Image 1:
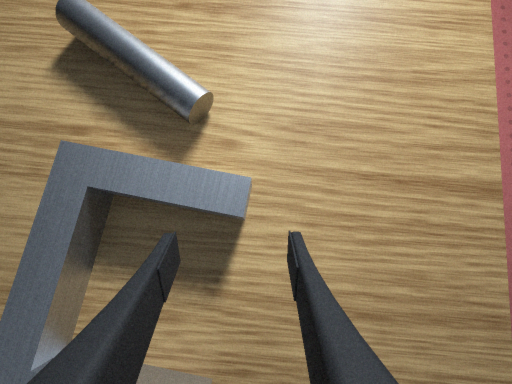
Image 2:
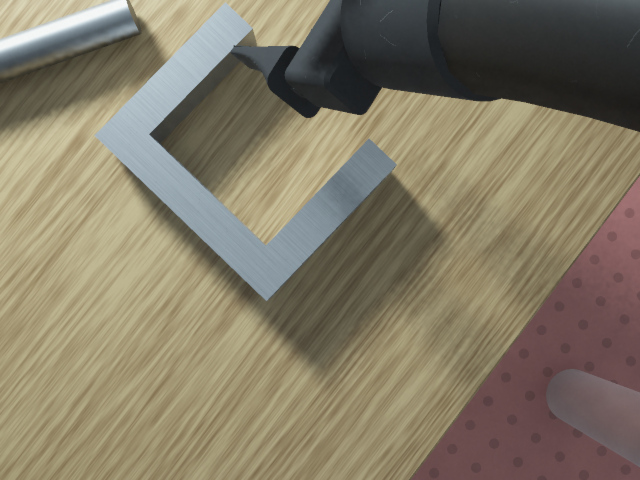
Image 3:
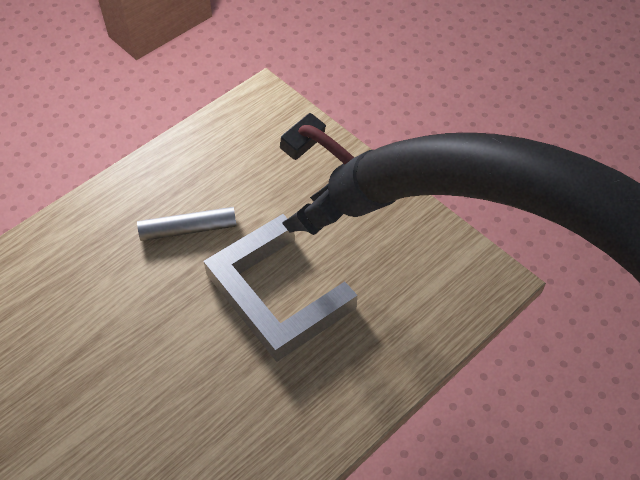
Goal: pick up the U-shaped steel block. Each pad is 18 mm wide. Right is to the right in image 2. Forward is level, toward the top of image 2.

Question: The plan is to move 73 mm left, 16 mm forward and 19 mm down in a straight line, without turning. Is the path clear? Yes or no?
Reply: Yes
